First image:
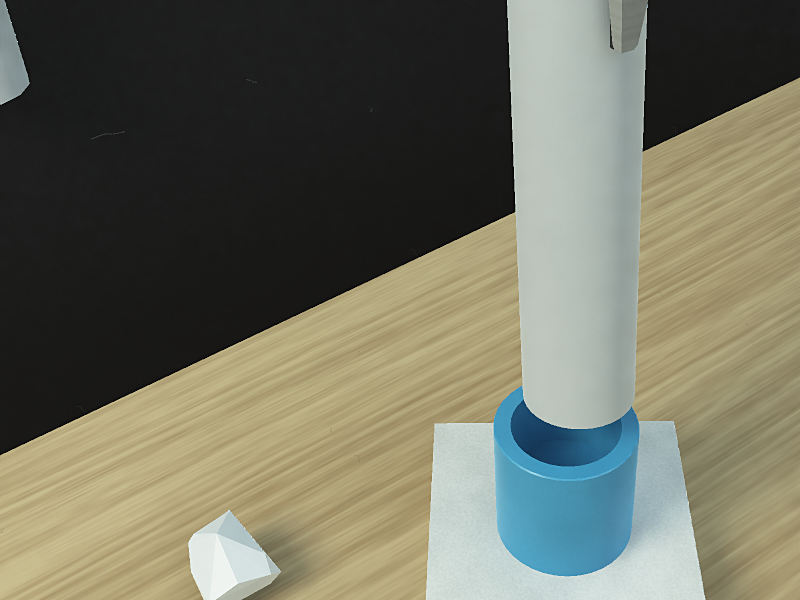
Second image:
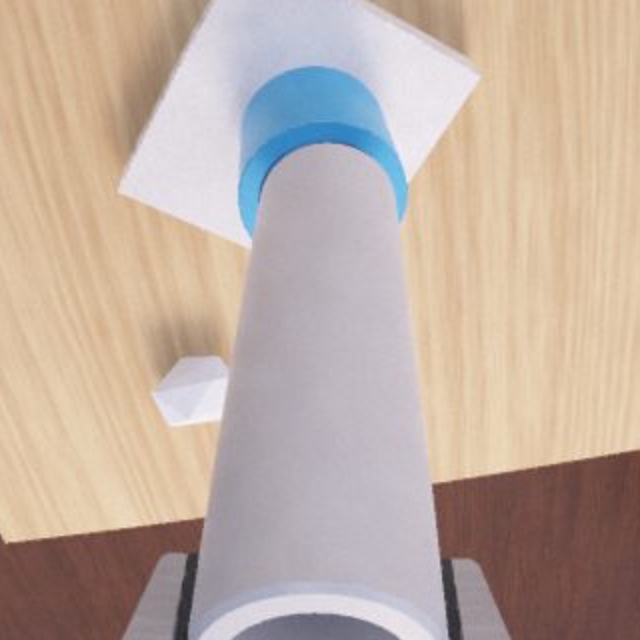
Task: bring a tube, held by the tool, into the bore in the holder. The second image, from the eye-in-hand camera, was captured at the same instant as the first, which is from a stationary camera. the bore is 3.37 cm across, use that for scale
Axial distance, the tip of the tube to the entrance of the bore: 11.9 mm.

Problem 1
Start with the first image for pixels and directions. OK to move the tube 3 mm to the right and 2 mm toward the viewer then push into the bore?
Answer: Not yet. That move goes the wrong way. Swing the tube's back end 5° toward the viewer, pivoting on its leading end. Move the tube 3 mm to the left and 2 mm toward the viewer. Then slide it straight in.
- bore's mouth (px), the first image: (565, 425)
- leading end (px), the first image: (578, 392)
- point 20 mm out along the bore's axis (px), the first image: (566, 377)
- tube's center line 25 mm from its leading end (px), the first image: (578, 324)
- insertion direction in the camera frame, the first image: [0.08, 0.77, 0.63]
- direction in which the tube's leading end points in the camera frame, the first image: [0.09, 0.82, 0.56]
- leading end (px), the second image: (327, 206)
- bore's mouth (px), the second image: (323, 199)
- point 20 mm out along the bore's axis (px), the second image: (329, 236)
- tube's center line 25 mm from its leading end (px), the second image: (326, 254)
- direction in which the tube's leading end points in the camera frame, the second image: [-0.01, -0.61, 0.79]
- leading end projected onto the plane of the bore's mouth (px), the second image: (324, 185)
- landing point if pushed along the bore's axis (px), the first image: (577, 420)
